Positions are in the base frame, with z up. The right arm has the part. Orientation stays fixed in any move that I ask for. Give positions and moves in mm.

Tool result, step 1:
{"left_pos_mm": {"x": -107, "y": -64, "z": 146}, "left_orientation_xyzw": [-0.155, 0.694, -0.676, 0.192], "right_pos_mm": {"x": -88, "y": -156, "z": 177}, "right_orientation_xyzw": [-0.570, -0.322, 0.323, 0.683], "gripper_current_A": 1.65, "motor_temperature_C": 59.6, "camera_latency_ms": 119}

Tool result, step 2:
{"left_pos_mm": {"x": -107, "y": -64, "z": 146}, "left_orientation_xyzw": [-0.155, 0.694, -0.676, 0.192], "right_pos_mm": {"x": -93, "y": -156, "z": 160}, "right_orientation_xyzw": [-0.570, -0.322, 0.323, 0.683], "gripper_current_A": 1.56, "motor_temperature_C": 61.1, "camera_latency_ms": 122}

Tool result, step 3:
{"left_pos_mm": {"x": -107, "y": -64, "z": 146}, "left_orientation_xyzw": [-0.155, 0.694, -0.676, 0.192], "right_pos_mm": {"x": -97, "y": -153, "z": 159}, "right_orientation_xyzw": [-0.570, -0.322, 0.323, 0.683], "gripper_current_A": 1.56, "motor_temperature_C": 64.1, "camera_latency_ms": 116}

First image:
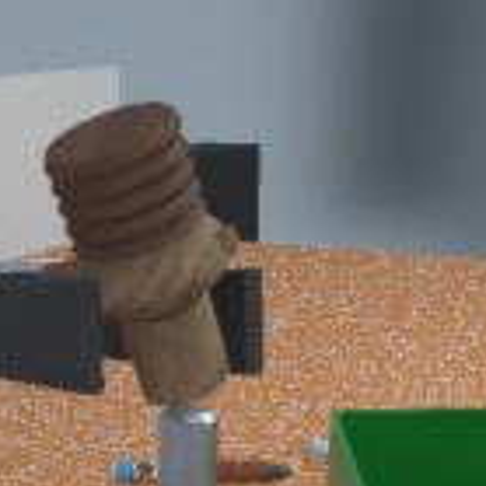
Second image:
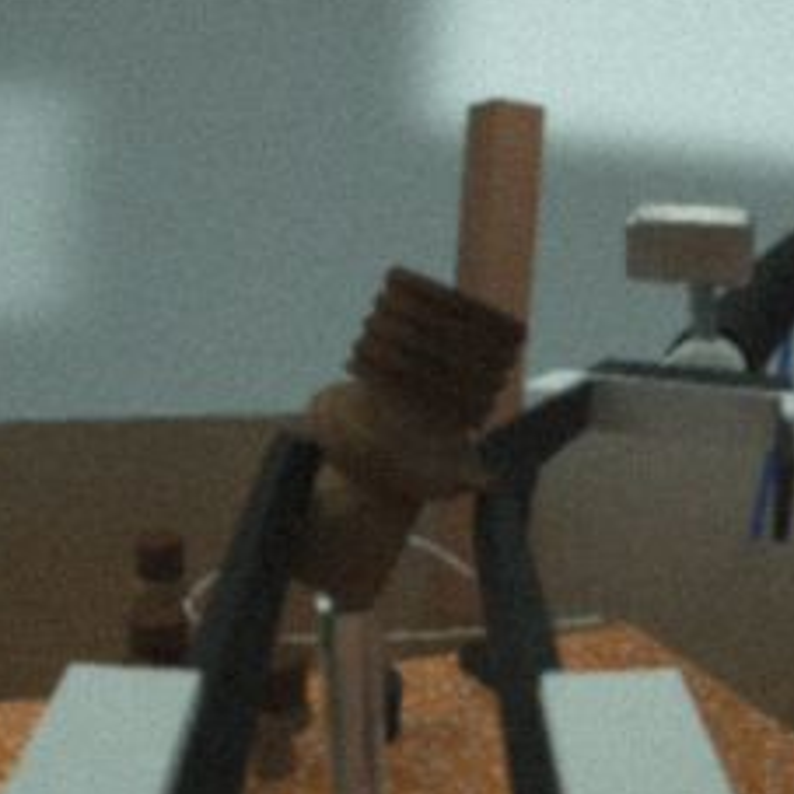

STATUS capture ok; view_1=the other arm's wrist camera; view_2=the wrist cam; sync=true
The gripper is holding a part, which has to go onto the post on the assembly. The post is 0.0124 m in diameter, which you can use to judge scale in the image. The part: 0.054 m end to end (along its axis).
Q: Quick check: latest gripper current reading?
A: 1.56 A
